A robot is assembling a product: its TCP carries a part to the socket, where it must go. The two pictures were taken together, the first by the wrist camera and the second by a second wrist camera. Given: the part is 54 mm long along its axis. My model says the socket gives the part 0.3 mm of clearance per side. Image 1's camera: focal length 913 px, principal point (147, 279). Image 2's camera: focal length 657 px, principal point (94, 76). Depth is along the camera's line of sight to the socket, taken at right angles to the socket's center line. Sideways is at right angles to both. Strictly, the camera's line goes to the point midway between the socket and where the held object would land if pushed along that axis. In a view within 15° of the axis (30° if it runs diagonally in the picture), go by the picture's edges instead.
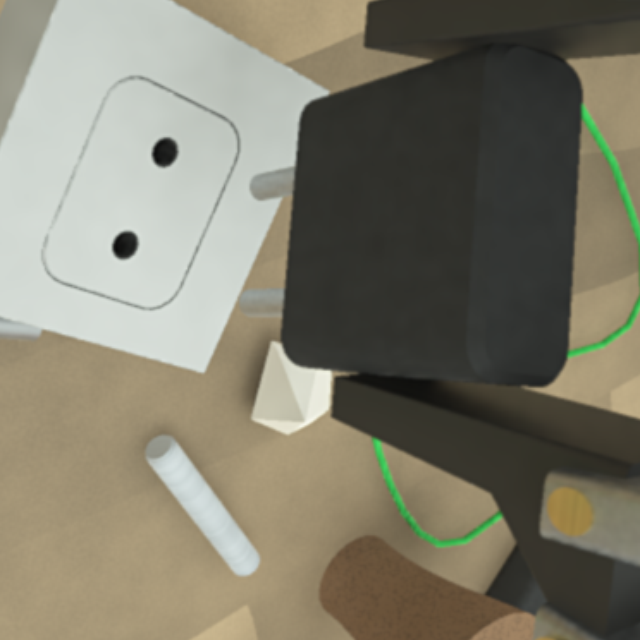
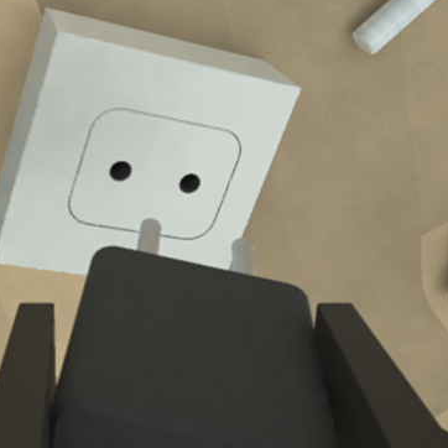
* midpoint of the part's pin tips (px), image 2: (196, 235)
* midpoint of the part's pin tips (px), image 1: (253, 245)
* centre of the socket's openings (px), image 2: (155, 177)
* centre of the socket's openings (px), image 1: (145, 199)
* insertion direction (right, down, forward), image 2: [-0.19, -0.34, 0.92]

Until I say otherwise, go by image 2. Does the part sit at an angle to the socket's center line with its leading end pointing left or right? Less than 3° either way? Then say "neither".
right

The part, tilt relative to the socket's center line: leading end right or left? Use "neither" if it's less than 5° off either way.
right
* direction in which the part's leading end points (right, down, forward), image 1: [-0.48, 0.04, 0.87]
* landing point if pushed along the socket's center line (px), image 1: (158, 199)
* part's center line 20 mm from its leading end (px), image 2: (193, 300)
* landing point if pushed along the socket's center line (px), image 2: (155, 166)

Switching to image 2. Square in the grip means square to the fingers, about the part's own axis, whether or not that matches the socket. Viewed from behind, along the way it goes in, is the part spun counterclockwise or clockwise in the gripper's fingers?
clockwise
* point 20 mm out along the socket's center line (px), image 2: (180, 220)

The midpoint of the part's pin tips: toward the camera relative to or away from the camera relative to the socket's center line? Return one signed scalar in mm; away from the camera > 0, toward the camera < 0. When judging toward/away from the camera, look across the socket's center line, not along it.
-3

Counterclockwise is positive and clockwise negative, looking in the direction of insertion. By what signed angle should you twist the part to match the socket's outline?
-9°

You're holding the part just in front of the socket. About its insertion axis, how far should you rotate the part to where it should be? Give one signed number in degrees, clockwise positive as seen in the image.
+9°
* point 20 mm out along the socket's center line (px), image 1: (202, 227)

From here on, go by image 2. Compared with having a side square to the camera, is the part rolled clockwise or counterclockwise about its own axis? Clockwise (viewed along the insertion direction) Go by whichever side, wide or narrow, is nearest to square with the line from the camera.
clockwise

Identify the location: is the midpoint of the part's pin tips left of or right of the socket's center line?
right
